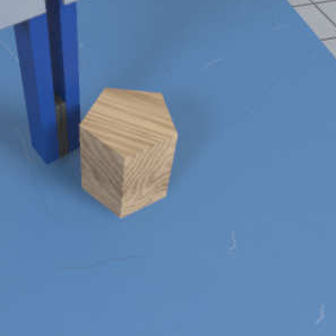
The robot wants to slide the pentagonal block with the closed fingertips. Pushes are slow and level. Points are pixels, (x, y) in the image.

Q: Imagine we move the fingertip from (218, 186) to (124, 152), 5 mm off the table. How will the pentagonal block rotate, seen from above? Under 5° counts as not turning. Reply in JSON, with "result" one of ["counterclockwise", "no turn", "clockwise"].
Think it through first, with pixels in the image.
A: In the image, it goes mostly left.
The center of mass is at (127, 152). Projected to the push's height, it's at (125, 173).
The push's line passes above the center of mass.
Pushing left, above the center of mass, turns it counterclockwise.
Answer: {"result": "counterclockwise"}
